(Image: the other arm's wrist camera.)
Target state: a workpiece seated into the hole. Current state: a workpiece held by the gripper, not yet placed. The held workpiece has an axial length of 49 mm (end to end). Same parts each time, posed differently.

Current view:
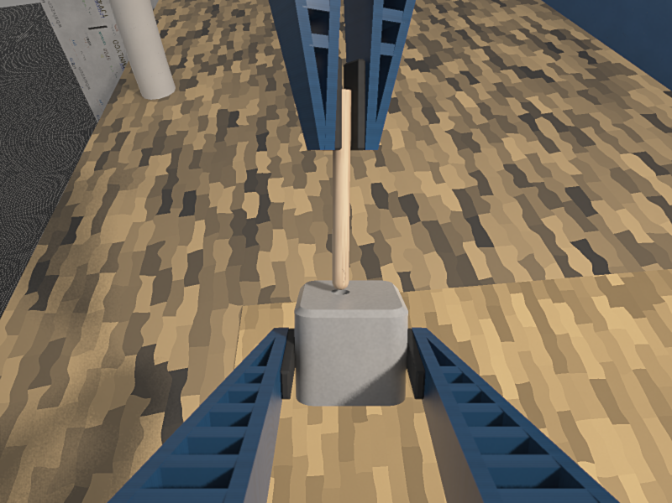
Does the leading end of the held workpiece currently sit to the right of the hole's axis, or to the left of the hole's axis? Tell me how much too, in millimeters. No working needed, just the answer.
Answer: 0 mm

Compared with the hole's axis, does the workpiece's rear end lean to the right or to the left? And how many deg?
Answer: 0°

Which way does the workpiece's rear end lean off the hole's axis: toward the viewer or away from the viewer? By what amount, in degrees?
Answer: 0°

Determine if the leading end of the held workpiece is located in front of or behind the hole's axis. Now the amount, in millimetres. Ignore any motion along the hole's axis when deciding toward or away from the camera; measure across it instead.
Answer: 0 mm
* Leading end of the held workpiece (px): (340, 289)
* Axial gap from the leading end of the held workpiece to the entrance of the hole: 1 mm

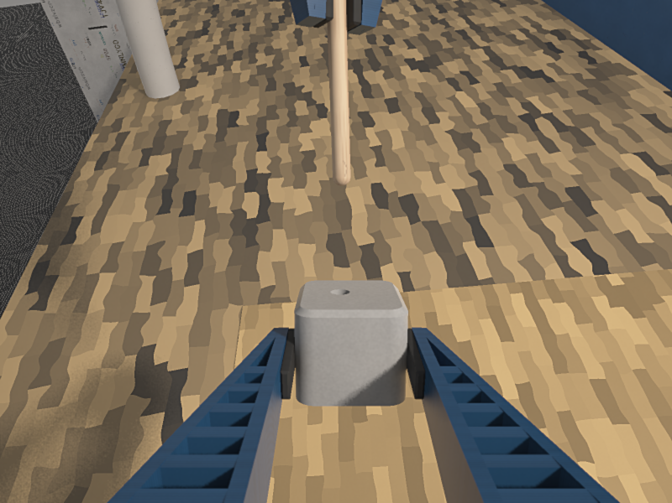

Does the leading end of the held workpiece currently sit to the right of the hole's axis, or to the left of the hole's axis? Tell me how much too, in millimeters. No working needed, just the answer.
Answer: 0 mm

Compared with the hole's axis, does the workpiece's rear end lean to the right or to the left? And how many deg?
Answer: Left, 2°

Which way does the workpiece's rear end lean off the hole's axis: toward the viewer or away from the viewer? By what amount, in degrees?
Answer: Toward, 2°

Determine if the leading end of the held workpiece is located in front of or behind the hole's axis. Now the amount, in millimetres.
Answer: In front, 4 mm
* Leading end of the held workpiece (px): (341, 185)
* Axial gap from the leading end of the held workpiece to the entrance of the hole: 28 mm

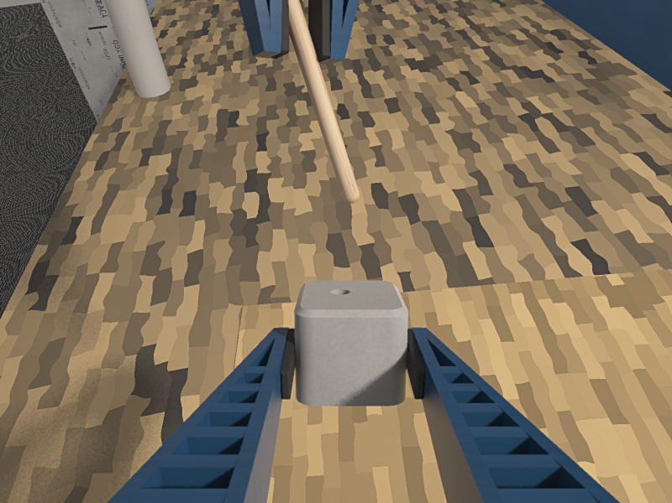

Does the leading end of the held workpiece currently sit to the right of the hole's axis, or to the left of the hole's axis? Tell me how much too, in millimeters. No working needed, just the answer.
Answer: Right, 3 mm

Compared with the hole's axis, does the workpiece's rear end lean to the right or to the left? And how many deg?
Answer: Left, 18°

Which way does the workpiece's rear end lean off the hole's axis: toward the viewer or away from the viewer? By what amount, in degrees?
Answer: Toward, 10°

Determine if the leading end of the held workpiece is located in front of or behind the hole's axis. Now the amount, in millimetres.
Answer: Behind, 2 mm
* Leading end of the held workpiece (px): (353, 202)
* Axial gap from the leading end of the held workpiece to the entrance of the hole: 23 mm

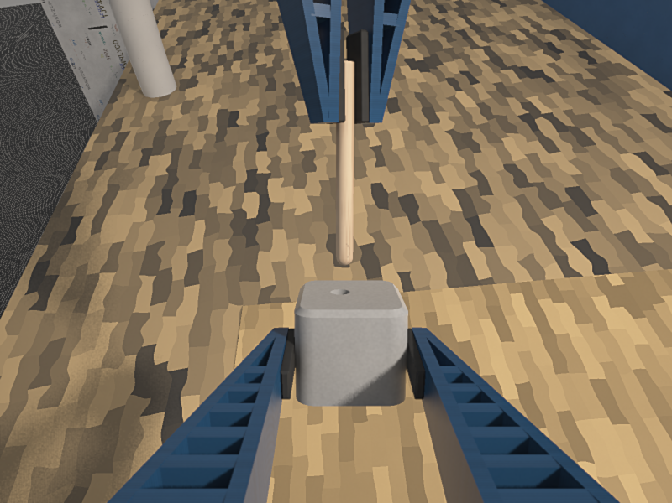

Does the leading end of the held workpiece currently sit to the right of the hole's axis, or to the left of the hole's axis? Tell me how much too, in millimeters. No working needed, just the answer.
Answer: Right, 1 mm

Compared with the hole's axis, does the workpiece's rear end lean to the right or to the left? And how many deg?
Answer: 0°

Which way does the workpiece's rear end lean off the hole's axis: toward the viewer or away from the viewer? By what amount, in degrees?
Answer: 0°

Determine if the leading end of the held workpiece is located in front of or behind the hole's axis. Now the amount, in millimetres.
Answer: Behind, 1 mm
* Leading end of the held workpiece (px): (344, 264)
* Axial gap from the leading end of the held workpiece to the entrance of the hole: 7 mm

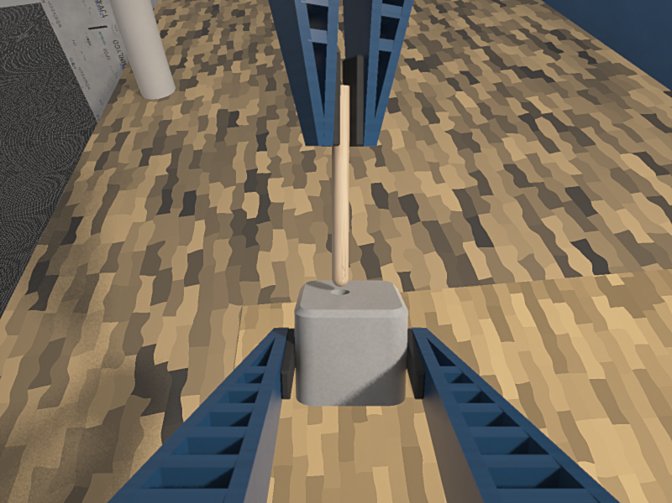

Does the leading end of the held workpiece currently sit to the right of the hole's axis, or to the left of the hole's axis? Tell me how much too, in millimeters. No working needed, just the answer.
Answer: 0 mm

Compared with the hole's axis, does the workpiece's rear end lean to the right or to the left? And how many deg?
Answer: 0°

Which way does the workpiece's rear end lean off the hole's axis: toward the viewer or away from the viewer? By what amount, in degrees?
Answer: 0°

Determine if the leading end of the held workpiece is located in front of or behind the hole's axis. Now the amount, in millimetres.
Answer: 0 mm
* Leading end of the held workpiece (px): (340, 286)
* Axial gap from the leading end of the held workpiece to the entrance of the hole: 2 mm

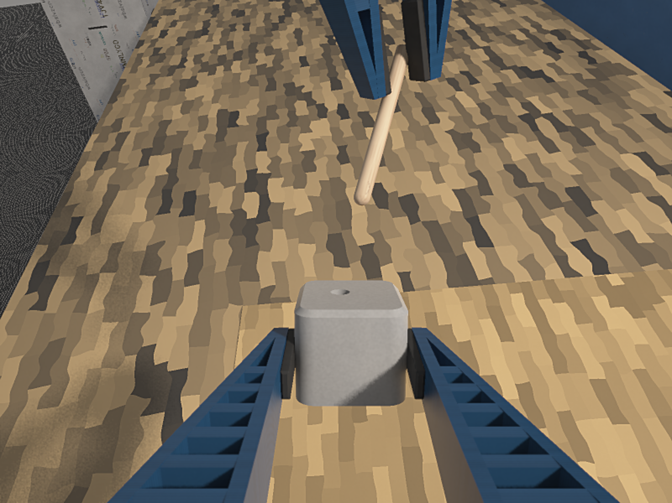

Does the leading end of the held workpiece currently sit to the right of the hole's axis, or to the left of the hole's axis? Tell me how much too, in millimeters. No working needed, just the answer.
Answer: Right, 5 mm

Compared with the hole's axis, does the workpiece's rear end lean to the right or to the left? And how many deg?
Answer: Right, 15°

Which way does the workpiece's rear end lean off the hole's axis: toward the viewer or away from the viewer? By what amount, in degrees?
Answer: Away, 28°

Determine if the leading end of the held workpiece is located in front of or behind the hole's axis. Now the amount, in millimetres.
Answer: Behind, 4 mm
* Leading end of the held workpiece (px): (359, 204)
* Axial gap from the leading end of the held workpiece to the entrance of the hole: 22 mm

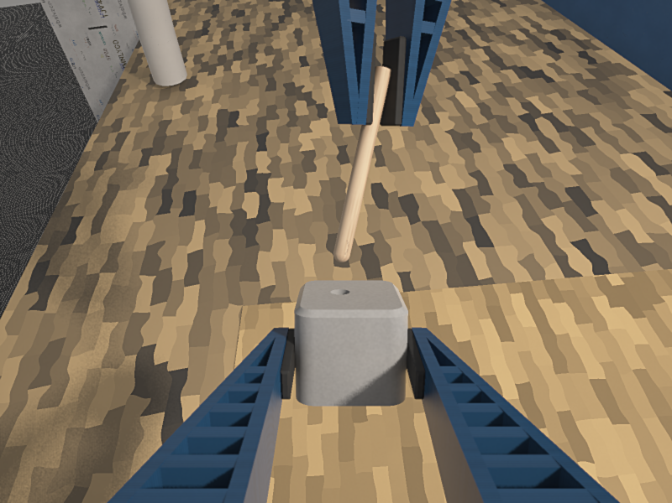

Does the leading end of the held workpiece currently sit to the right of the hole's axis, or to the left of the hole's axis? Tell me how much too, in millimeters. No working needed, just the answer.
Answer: 0 mm

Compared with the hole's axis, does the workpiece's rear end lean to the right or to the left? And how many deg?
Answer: Right, 12°

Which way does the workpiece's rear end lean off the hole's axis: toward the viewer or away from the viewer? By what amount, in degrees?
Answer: Away, 7°

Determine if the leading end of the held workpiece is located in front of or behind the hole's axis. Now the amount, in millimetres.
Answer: 0 mm
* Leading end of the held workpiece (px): (339, 262)
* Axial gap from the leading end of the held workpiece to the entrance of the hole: 8 mm

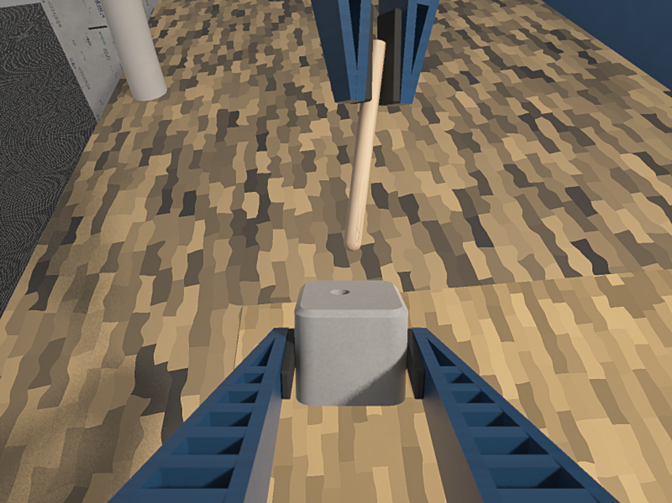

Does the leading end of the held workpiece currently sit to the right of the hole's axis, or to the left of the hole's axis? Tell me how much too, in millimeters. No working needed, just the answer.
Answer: Right, 3 mm

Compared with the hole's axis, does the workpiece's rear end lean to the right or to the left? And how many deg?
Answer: Right, 7°

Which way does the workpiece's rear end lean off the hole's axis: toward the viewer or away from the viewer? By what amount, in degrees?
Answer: Away, 7°

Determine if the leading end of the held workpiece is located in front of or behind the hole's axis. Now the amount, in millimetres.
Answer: In front, 6 mm
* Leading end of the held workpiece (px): (351, 251)
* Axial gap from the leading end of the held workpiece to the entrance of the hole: 12 mm
